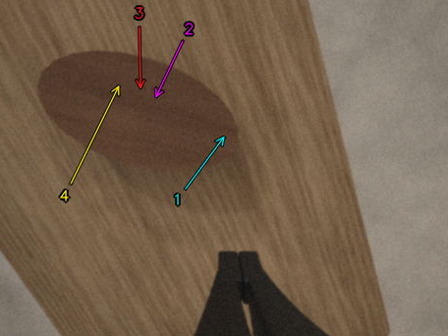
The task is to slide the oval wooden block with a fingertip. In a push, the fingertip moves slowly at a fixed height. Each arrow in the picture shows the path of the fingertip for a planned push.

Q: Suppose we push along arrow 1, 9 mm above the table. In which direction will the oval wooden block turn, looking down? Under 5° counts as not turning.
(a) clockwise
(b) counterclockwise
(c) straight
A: b

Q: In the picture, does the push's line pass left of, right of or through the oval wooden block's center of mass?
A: Right of it

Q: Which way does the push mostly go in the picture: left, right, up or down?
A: up

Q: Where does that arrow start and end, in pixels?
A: From (185, 189) to (223, 137)
